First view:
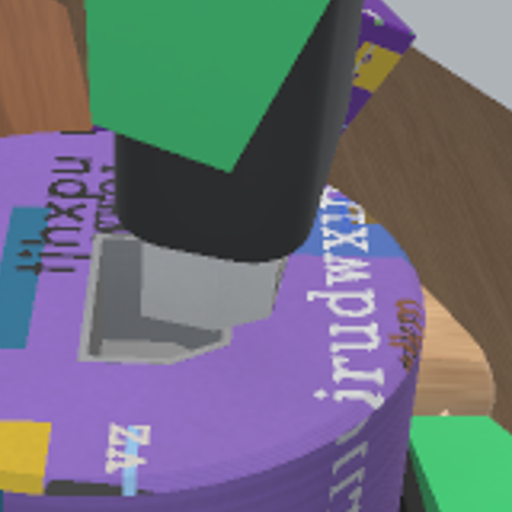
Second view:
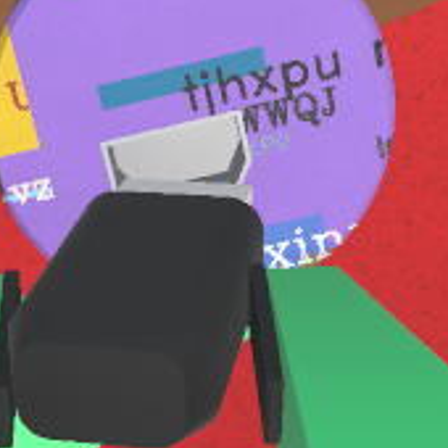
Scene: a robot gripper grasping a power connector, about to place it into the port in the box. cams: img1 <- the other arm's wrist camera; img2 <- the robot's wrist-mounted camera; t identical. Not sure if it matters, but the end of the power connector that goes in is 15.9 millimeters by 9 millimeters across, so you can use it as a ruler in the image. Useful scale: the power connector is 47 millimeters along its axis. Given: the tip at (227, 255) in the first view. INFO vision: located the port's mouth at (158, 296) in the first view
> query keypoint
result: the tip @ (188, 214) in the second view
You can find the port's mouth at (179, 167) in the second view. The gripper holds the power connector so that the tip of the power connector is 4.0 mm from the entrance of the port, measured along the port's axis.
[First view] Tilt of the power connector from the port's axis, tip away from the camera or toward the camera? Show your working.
If it were straight, the power connector would be seen about 59° from end-on
It's seen about 45° from end-on
Its rear end leans 59 - 45 = 14° toward the camera, so its tip points away from the camera
Answer: Away

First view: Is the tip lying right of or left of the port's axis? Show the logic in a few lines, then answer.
Tip at (227, 255), port at (158, 296)
Gap along the axis ≈ 4.0 mm
Pushed straight in, it lands at (224, 300)
Its miss has a component of 66.1 px right
Scale that way ≈ 13.14 px/mm
Offset = 66.1 / 13.14 = 5.0 mm
Answer: Right

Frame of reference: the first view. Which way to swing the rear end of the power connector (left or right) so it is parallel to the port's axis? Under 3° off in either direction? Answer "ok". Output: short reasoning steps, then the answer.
Tip at (227, 255)
10 mm back along its center line: (234, 153)
If it were straight, that would be at (233, 133)
The difference has a component of 1.5 px right
At about 14.24 px/mm, that's 1.5 / 14.24 = 0.1 mm
Its rear end leans asin(0.1 / 10) = 1° that way, so its tip points left
Answer: ok

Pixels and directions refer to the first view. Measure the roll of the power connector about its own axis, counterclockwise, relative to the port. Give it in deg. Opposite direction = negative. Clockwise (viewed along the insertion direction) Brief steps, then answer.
Across its tip, its midline runs from (168, 243) to (286, 266)
Matched to the port, that would run from (166, 252) to (287, 257)
So it's rolled about 12° clockwise
Answer: -12
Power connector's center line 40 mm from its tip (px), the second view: (114, 364)
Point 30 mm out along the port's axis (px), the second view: (190, 248)
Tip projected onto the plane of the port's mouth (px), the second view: (187, 204)

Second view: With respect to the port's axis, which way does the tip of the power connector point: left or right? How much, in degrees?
Right, 13°
